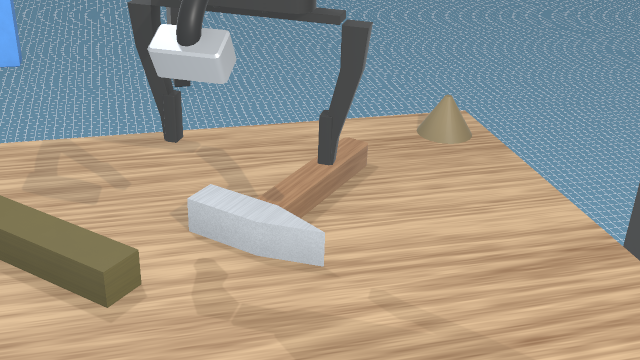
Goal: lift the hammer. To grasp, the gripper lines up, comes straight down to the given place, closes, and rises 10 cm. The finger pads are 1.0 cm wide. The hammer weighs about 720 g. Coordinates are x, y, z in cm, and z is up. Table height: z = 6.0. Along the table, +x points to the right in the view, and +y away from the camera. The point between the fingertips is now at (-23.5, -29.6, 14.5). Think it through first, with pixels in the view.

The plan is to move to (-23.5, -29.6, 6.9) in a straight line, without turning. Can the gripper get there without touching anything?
Path of the gripper's tip: (248, 149) to (249, 237)
Height above the table: 8.5 cm to 0.9 cm
After 5.5 cm, a finger hits the hammer at (315, 229).
Answer: No
